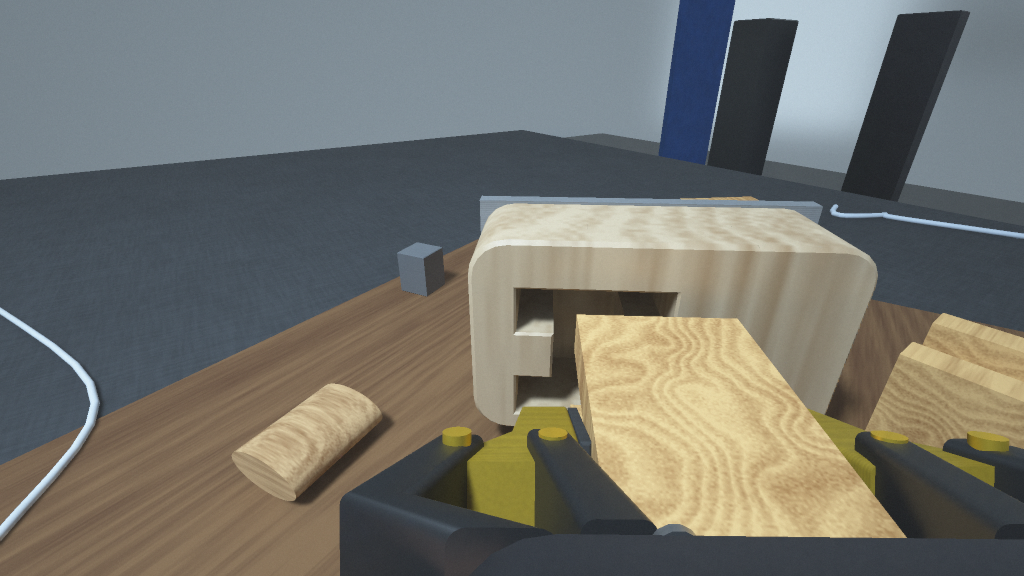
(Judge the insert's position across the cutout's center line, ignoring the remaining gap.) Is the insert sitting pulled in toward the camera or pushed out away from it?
Pushed out away from the camera, 4 mm.
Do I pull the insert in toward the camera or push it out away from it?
Pull it in toward the camera, 4 mm.
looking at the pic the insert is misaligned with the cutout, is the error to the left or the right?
to the right
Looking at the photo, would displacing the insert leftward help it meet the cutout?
Yes
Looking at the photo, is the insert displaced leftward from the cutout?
No
